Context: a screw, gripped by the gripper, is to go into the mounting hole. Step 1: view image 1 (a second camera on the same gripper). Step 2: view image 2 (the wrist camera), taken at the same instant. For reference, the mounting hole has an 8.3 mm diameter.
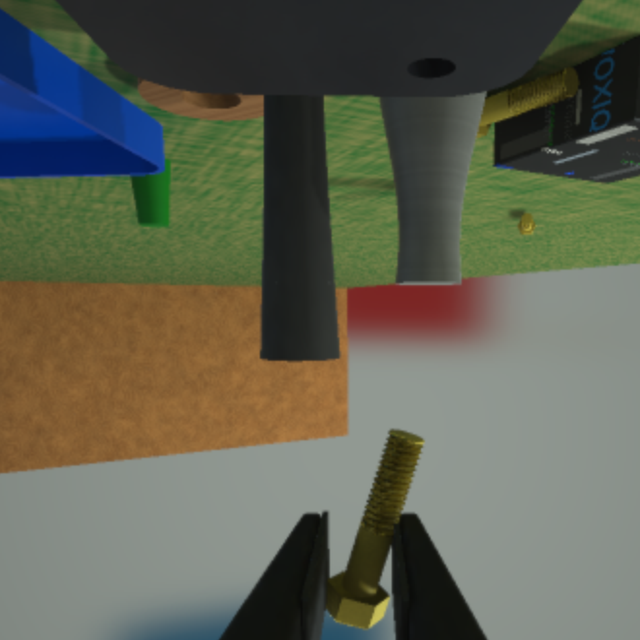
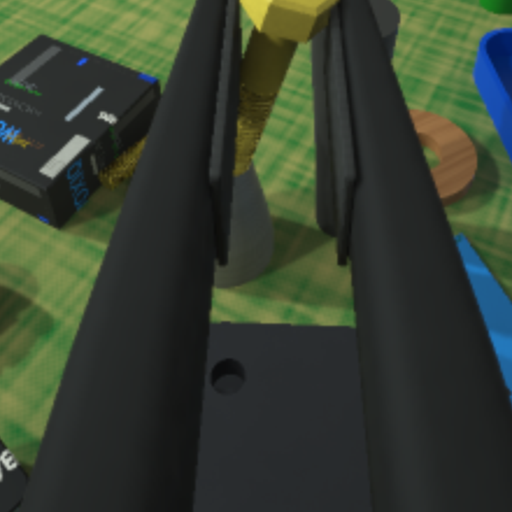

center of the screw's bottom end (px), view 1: (407, 435)
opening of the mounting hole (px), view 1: (431, 68)
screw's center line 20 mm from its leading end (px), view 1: (379, 523)
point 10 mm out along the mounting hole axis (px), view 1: (430, 132)
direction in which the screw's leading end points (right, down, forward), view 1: [0.29, -0.94, -0.19]
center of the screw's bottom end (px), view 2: (229, 160)
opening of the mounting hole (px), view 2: (228, 376)
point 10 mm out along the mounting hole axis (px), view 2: (225, 354)
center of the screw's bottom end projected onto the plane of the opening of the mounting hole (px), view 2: (241, 344)
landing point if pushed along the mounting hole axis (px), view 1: (411, 85)
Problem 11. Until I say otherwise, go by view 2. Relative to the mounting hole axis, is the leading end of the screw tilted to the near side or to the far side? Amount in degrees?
3° to the far side
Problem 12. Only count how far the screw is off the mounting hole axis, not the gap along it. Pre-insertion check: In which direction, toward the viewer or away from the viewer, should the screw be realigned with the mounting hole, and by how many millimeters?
Toward the viewer, 7.2 mm
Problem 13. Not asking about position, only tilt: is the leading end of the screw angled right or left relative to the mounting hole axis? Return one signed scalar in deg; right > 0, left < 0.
-16
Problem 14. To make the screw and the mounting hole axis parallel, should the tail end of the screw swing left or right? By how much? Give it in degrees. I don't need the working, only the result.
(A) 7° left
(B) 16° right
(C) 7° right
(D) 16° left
D
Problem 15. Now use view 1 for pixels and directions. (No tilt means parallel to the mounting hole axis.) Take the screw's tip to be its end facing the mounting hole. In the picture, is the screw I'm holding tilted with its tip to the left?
No
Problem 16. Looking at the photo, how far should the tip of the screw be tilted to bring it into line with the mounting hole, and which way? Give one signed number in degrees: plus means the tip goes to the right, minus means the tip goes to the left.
-17°
